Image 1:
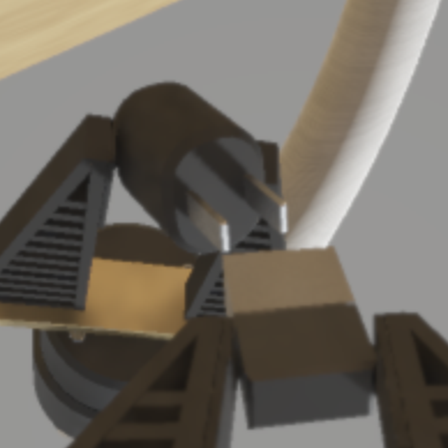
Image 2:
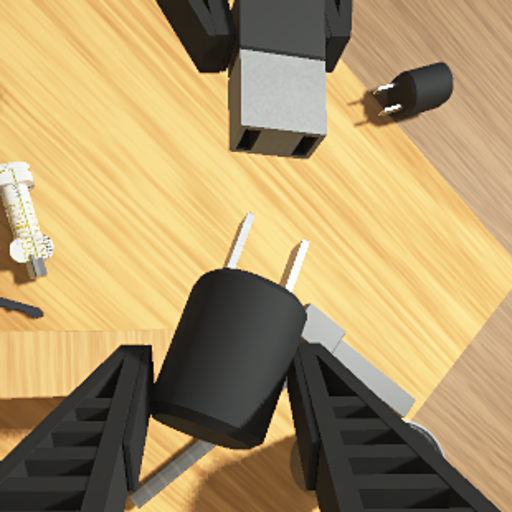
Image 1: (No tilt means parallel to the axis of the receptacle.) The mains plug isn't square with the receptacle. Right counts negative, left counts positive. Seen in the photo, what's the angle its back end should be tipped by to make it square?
-20.7°
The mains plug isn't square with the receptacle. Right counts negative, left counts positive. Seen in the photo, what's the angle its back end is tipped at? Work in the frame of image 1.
20.7°
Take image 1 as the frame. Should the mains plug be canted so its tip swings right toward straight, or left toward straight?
Left
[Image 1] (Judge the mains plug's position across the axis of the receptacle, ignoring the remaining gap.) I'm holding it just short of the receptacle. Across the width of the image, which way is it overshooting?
To the left.
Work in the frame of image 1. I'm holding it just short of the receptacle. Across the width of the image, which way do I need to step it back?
To the right.
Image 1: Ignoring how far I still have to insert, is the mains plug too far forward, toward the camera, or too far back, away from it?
It's too far back.
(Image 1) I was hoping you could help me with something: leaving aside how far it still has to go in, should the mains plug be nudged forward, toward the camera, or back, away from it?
forward
